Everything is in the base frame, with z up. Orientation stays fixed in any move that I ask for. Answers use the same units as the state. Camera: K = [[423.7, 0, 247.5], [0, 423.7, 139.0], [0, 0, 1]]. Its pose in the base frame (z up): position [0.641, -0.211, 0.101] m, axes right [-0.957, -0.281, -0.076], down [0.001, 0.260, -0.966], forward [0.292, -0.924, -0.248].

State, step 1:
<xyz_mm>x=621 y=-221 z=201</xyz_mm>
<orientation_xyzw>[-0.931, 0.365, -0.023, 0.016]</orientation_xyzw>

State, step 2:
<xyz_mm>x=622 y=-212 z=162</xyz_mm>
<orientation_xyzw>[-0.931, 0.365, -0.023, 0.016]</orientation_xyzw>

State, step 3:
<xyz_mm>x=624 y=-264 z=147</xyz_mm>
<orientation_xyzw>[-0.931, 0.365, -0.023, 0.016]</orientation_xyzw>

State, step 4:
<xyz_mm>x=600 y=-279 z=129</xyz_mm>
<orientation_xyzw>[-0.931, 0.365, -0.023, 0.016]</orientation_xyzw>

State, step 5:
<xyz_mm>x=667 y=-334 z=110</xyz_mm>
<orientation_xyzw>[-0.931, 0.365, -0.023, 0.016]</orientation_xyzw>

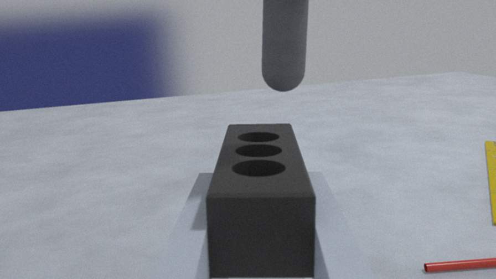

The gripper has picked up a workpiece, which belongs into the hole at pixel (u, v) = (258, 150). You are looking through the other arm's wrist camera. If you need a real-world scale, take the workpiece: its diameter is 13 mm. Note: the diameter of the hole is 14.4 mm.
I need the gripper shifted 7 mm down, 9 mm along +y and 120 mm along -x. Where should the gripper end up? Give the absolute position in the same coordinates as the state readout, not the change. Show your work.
Now at x=667 y=-334 z=110
Move by x=-120 y=9 z=-7
x: 667 - 120 = 547
y: -334 + 9 = -325
z: 110 - 7 = 103
So: x=547 y=-325 z=103

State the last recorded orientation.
[-0.931, 0.365, -0.023, 0.016]

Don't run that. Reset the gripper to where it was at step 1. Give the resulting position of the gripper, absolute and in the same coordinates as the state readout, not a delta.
x=621 y=-221 z=201

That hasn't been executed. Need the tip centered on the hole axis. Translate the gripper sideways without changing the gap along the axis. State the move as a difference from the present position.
x=6 y=6 z=0
